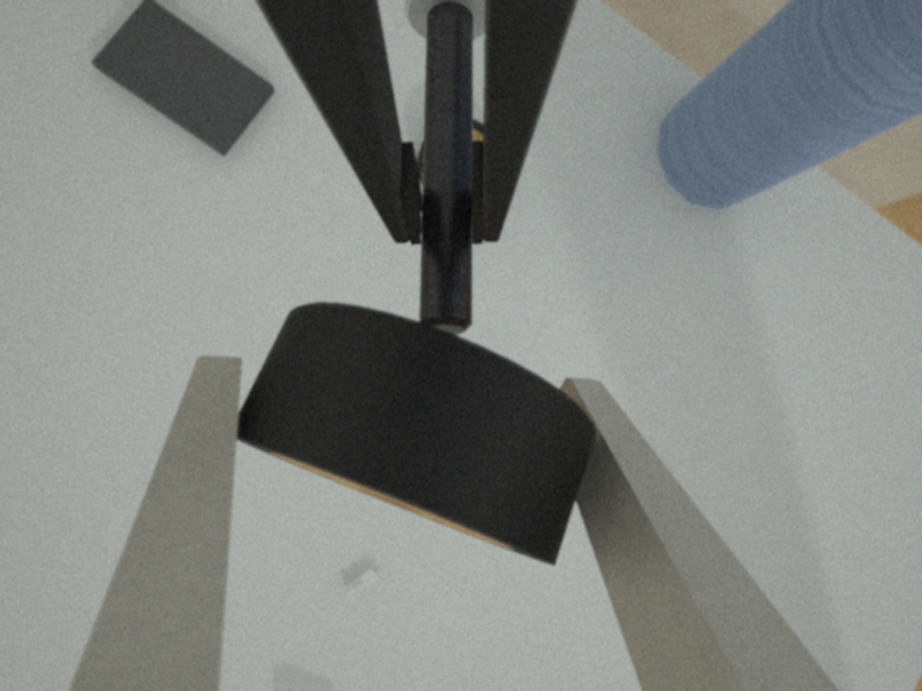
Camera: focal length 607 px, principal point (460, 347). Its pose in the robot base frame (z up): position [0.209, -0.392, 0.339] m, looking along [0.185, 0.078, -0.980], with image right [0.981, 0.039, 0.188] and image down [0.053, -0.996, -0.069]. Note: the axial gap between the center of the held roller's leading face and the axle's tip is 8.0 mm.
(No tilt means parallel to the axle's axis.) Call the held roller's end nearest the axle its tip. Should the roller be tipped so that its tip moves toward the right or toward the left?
Its tip should move toward the left.

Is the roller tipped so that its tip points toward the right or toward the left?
Its tip points toward the right.

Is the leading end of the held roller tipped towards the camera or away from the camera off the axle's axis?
away

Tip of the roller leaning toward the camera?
No

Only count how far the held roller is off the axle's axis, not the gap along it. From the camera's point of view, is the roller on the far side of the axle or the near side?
The near side

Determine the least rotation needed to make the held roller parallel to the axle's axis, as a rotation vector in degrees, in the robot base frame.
[0, 3, 20]

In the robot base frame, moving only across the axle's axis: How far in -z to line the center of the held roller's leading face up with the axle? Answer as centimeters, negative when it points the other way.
0.3

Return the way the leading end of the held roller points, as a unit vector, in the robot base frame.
[0.35, 0.92, -0.15]

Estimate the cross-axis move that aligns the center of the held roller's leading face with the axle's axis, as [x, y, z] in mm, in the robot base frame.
[1.0, -0.4, -2.5]

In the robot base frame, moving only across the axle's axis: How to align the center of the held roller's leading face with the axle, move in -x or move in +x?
+x
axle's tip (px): (445, 330)
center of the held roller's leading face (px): (440, 379)
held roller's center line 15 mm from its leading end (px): (400, 478)
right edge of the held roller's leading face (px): (592, 436)
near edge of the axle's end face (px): (445, 324)
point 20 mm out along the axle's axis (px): (443, 465)
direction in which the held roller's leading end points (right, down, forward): [0.36, -0.89, 0.29]
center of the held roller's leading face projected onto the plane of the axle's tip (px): (441, 325)
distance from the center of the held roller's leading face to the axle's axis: 0.3 cm
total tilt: 21°
